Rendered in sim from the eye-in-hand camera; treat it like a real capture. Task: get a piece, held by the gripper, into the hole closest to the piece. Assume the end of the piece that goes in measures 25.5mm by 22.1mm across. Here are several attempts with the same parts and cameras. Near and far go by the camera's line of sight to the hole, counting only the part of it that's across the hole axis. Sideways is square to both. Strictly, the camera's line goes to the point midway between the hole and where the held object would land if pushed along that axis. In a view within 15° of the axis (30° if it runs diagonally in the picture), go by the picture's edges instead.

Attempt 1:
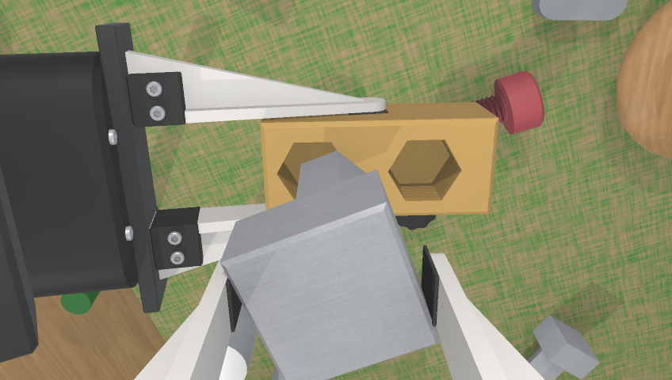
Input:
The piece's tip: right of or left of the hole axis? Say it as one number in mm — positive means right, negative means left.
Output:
6.3
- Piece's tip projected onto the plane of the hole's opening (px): (331, 176)
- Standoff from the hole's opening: 10.5 mm

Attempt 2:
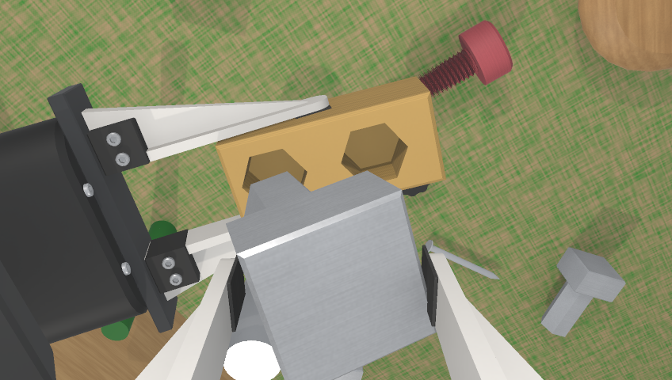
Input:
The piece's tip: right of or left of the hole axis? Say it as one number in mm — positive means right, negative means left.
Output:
3.6
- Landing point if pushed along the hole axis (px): (284, 177)
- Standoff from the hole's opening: 27.7 mm

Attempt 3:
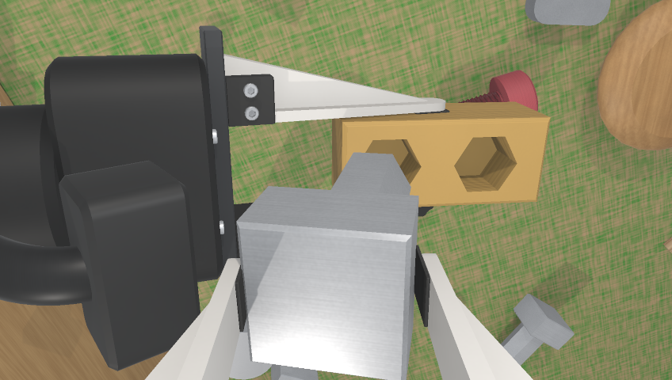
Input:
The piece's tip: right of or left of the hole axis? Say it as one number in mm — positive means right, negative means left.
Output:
-11.8
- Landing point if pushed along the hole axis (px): (358, 160)
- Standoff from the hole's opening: 27.0 mm

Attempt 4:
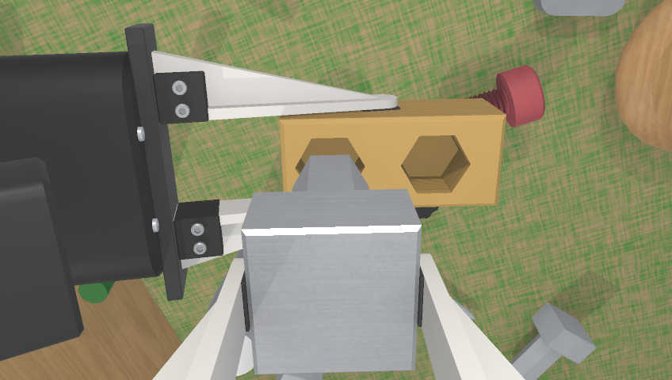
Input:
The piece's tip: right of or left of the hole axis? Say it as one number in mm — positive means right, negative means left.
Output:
0.0
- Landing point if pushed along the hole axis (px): (330, 167)
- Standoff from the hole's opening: 20.0 mm

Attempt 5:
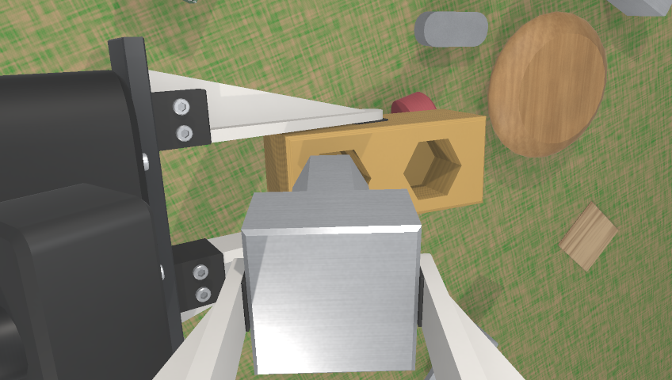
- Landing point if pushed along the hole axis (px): (321, 180)
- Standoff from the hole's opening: 8.7 mm

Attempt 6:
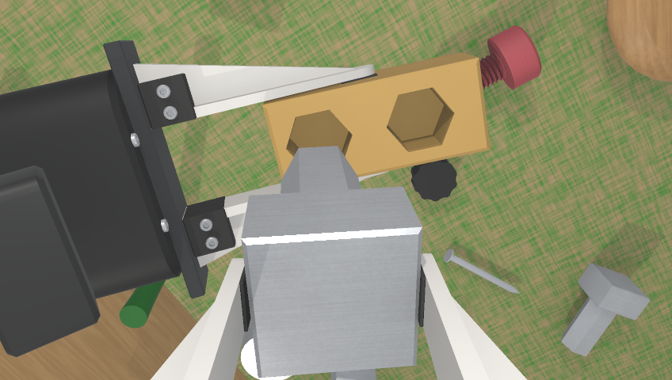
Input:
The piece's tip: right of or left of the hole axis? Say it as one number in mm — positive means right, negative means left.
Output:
0.8
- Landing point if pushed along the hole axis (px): (321, 155)
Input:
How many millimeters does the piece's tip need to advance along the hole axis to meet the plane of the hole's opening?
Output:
Can't tell exactly when looking along the axis: roughly 26 to 47 mm. A side view would help.

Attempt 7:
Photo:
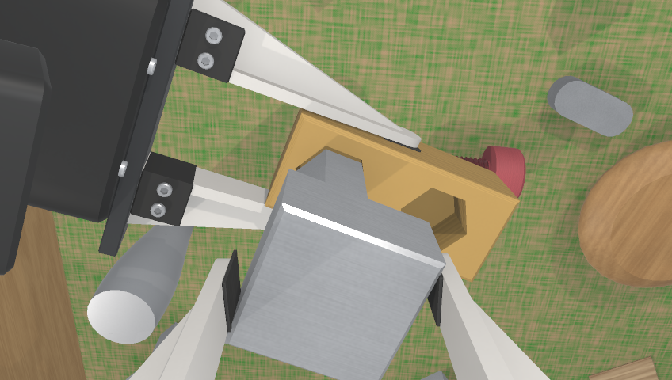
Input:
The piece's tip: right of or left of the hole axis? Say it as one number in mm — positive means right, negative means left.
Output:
-0.1
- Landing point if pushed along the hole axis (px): (330, 181)
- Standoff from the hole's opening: 3.3 mm

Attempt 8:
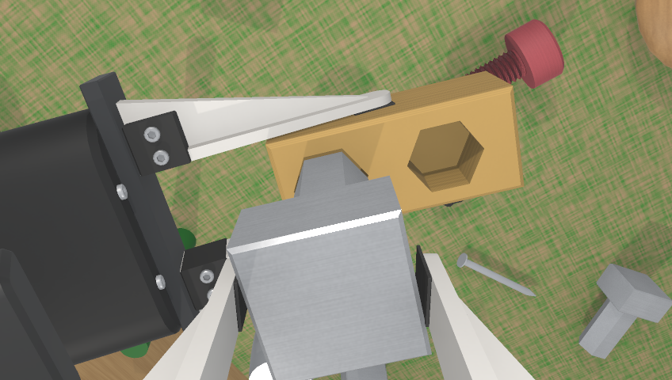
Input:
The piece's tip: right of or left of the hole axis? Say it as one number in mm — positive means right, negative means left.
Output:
0.0
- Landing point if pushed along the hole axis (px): (330, 184)
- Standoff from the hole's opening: 2.0 mm
